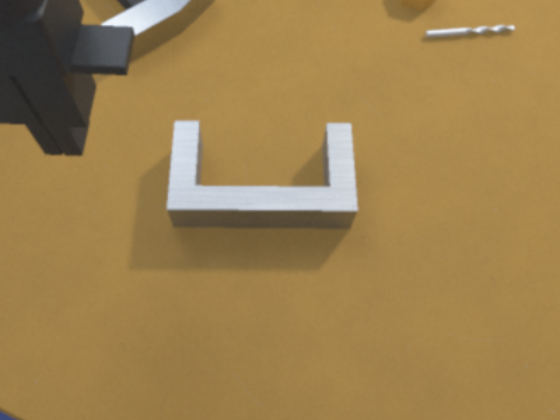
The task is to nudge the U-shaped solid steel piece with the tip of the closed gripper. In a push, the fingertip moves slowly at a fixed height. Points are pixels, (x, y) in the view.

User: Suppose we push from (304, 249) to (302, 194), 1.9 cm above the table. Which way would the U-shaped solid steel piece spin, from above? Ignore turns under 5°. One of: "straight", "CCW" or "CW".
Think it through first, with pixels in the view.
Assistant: In the view, it goes mostly up.
The center of mass is at (262, 187).
The push's line passes right of the center of mass.
Pushing up, right of the center of mass, turns it counterclockwise.
Answer: CCW
